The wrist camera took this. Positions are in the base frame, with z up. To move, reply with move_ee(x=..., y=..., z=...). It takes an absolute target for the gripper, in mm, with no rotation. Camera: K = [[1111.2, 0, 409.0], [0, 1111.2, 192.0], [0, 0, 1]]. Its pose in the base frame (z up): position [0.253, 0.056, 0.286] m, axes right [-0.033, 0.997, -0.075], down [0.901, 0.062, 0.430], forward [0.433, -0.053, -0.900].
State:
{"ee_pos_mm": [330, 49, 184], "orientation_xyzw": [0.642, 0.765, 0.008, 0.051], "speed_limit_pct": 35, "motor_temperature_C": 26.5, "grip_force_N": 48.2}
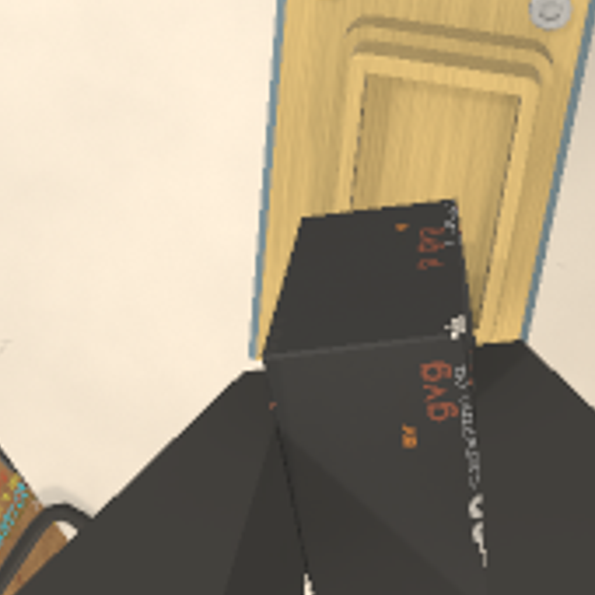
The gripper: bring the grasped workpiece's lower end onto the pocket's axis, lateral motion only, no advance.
move_ee(x=323, y=51, z=184)
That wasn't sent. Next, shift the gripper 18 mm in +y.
move_ee(x=330, y=67, z=184)
